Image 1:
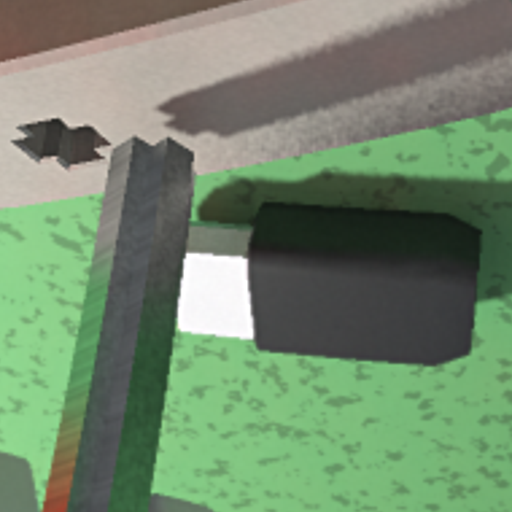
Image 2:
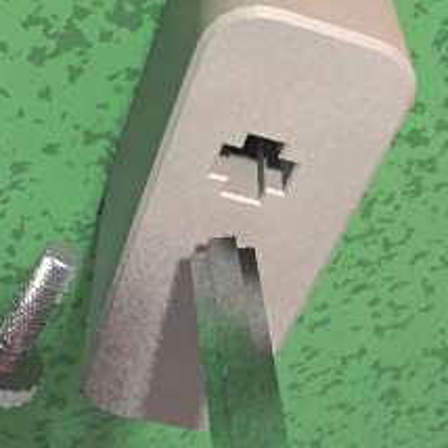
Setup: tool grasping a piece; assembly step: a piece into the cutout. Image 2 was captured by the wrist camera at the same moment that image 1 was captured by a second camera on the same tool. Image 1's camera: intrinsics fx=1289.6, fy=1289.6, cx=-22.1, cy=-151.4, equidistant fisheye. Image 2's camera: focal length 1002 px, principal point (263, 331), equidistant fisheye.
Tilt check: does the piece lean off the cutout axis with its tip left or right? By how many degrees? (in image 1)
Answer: Right, 1°
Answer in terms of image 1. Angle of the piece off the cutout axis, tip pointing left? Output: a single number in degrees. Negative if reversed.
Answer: -1
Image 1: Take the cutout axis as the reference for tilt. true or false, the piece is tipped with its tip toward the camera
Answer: false
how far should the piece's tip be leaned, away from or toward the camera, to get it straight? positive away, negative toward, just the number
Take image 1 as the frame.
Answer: -8°
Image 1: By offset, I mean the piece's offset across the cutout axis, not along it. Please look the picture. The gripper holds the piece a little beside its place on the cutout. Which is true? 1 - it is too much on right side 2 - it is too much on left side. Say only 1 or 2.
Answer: 1
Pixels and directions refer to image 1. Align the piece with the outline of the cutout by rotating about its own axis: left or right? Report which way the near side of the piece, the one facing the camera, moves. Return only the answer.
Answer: Right
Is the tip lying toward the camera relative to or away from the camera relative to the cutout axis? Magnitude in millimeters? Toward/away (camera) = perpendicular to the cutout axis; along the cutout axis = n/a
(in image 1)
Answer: Toward, 7.2 mm
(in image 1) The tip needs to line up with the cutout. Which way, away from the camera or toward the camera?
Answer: Away
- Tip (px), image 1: (154, 160)
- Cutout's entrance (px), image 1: (63, 145)
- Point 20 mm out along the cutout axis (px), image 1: (34, 305)
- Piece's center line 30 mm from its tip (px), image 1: (114, 408)
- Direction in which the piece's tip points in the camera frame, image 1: [0.21, -0.62, 0.75]
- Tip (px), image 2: (222, 258)
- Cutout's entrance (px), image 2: (253, 170)
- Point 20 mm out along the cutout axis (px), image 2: (257, 272)
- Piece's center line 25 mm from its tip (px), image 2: (244, 411)
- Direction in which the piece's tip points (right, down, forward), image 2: [-0.13, -0.78, 0.61]
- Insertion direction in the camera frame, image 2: [-0.03, -0.72, 0.70]
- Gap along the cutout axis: 4.2 mm
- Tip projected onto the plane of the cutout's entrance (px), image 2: (222, 238)
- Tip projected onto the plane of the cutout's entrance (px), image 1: (158, 127)
